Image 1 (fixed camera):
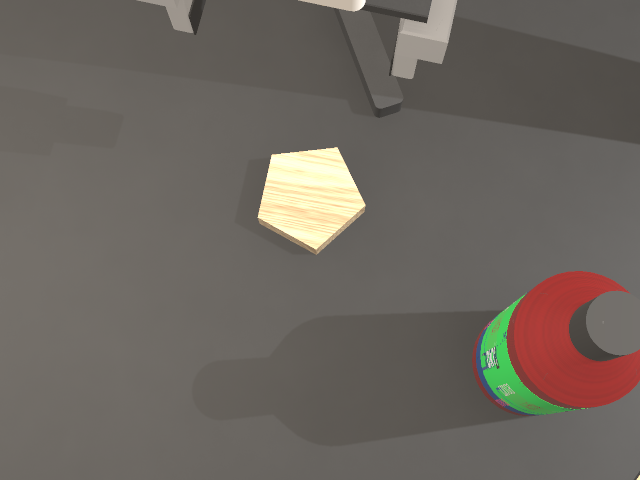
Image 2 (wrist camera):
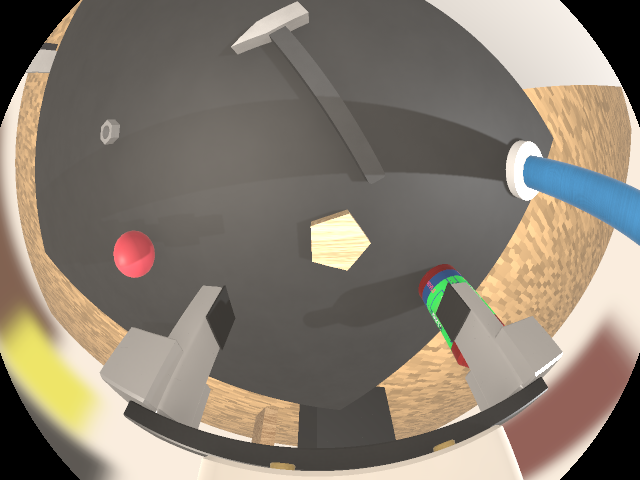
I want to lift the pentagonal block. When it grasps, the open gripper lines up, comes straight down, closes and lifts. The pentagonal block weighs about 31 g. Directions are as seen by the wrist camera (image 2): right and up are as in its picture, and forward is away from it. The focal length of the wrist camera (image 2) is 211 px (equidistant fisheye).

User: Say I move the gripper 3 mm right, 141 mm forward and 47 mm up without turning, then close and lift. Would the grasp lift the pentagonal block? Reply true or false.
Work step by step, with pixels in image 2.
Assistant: Open fingertips: (286, 222) and (375, 223)
Their height above the table: 11 mm
Way in: clear.
The fingers overlap it by 5 mm from their tips.
Width at the pads: 56 mm
Once gripped, the pads press on it about 20° from head-on.
Weight: about 31 g
Center of mass: (337, 241), 22 mm horizontally from the middle of where it's gripped
The pads can hold that.
Answer: true
